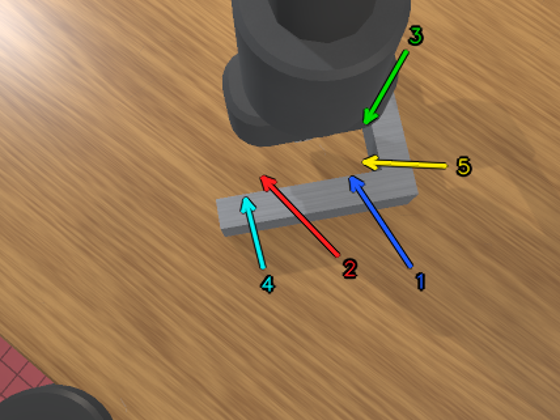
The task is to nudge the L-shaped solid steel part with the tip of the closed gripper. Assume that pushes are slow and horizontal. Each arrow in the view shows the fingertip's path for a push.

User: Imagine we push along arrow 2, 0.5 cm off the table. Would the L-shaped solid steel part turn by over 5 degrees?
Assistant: Yes
